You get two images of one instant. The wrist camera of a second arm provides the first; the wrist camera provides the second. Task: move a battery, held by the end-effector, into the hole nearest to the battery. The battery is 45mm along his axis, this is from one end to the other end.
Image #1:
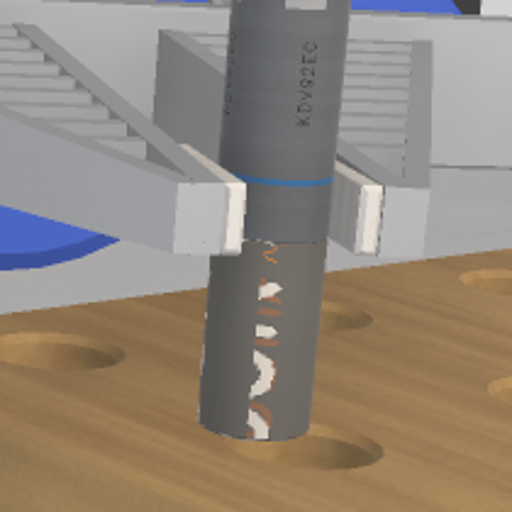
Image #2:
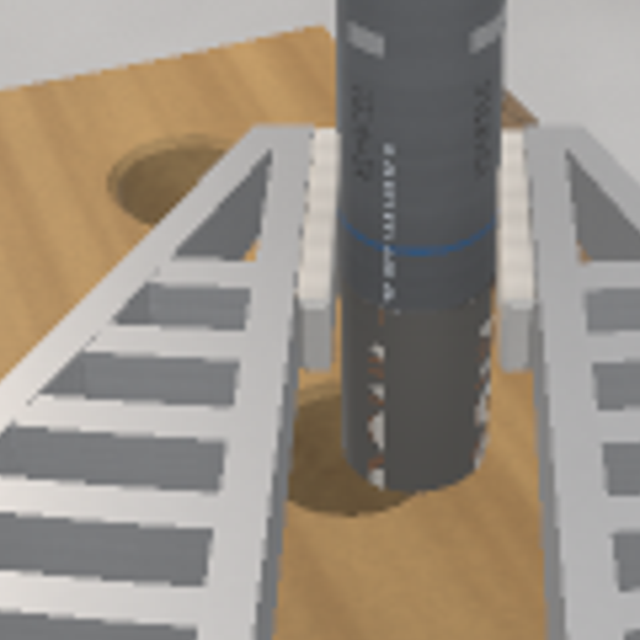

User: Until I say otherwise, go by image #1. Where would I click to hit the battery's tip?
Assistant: (252, 426)
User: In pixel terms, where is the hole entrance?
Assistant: (304, 445)
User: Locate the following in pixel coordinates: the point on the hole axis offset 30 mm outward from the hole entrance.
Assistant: (335, 122)
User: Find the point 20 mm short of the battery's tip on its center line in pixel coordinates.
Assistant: (271, 213)
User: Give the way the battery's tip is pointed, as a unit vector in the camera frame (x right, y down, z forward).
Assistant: [-0.08, 0.94, 0.34]
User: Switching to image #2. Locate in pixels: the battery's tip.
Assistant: (414, 445)
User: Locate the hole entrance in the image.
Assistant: (349, 445)
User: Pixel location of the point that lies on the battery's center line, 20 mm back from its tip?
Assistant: (417, 246)
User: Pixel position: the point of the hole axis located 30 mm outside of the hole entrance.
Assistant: (345, 134)
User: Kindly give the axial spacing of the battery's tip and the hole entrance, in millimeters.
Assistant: 1.5 mm
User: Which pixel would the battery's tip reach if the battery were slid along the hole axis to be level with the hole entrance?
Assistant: (414, 458)
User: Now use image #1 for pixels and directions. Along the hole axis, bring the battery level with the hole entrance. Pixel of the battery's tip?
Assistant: (251, 441)
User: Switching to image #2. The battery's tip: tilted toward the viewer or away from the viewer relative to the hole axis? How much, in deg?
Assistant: 0°
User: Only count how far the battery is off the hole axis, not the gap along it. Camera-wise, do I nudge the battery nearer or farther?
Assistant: farther
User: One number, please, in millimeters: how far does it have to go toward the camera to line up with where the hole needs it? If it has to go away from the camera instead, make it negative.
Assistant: -1.4 mm
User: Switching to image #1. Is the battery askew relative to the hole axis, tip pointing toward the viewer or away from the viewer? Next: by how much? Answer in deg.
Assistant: 0°
